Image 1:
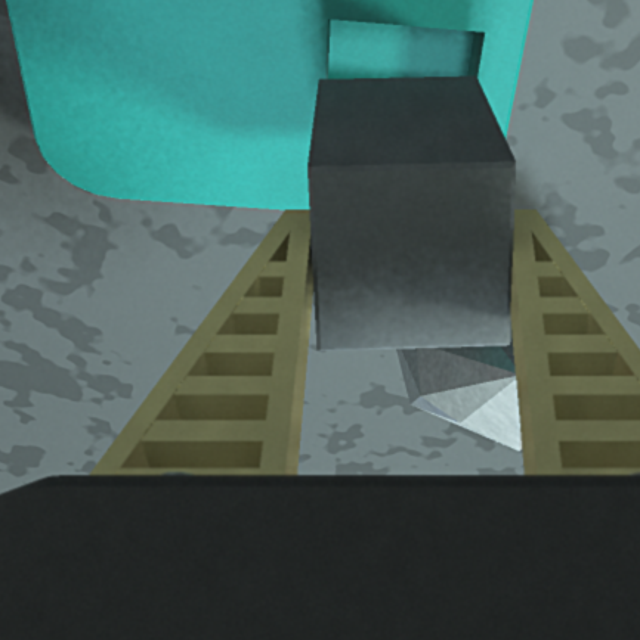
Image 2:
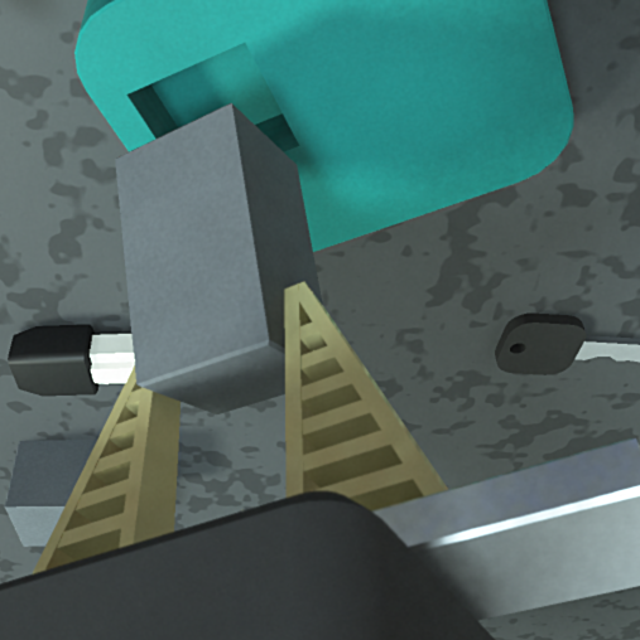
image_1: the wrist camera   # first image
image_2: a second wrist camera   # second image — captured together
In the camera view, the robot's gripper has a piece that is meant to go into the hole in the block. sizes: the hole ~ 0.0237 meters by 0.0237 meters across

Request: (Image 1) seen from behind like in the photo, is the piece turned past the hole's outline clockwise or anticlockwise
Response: anticlockwise

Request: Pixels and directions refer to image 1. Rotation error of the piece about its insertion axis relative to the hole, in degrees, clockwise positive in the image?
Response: -5

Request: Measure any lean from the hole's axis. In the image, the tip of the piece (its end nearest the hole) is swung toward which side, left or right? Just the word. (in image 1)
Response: left

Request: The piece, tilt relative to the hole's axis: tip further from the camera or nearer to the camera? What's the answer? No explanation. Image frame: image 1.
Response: further

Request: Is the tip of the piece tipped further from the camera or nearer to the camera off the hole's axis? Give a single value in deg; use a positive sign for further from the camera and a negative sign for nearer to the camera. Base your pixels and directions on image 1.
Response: 21

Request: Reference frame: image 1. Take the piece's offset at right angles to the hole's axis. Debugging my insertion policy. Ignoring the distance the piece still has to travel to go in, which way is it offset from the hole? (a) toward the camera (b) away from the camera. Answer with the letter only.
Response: b

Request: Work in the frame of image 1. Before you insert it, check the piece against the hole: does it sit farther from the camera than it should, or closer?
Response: Farther

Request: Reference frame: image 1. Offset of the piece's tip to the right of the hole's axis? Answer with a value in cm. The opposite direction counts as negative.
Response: -0.01
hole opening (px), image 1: (400, 90)
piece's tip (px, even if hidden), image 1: (398, 152)
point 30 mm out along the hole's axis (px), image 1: (398, 218)
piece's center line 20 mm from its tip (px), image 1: (404, 197)
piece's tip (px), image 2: (208, 159)
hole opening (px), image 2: (215, 120)
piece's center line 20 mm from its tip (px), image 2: (222, 261)
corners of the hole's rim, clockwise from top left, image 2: (126, 94), (245, 42), (299, 145), (189, 188)
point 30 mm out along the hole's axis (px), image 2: (208, 228)
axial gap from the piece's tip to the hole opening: 1.36 cm
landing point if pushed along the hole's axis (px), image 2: (211, 114)
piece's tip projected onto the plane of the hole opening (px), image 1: (399, 98)
